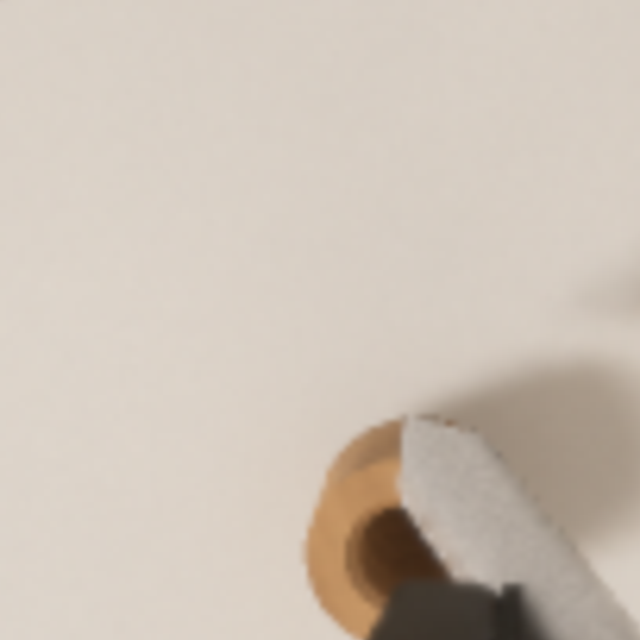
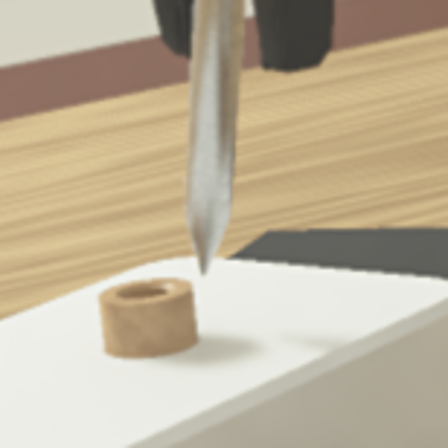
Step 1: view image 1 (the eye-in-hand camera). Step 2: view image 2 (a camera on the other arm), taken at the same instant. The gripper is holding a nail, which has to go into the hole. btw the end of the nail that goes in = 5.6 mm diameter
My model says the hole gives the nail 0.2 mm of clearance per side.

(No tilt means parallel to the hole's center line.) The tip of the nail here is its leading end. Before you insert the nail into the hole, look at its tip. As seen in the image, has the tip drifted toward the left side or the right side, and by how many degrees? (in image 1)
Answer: The left side, 20 degrees

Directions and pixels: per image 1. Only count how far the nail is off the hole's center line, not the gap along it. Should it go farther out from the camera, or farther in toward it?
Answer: Farther out from the camera, 7.6 mm.

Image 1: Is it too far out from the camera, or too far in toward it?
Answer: Too far in toward the camera, 7.6 mm.
